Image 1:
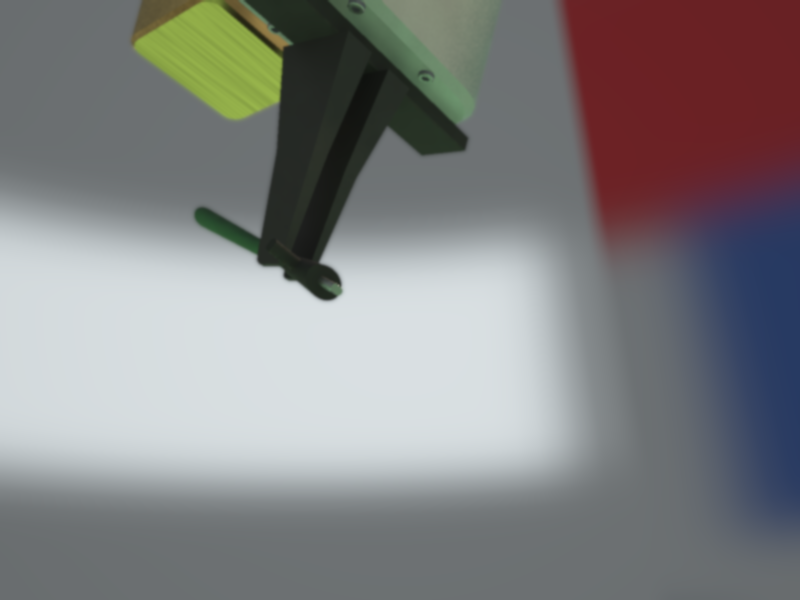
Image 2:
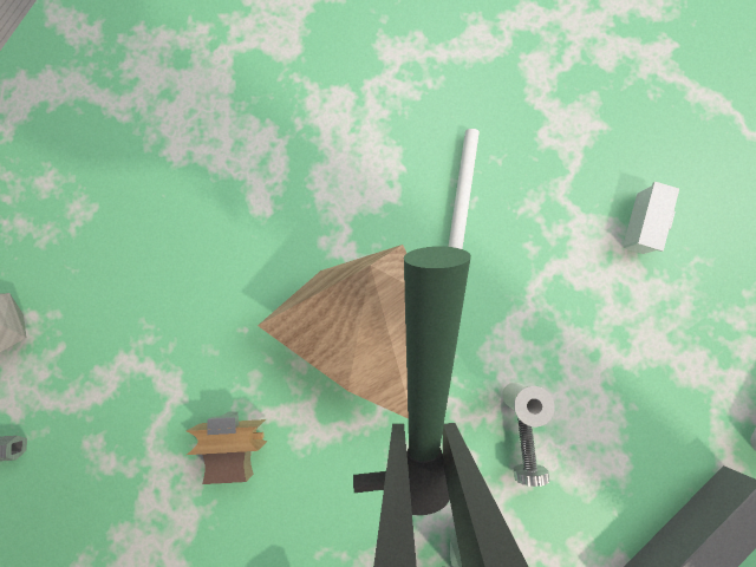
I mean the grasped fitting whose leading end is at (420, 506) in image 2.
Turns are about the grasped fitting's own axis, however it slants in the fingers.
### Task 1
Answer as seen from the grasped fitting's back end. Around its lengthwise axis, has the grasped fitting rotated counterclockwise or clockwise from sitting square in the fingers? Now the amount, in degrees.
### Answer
counterclockwise, 6.2°
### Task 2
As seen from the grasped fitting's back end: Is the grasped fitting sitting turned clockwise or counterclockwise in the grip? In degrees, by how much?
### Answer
counterclockwise, 6.2°
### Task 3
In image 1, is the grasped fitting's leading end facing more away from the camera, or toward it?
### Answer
toward
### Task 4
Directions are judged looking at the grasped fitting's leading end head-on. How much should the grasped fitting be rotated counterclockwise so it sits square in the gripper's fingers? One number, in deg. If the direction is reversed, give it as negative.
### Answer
6.2
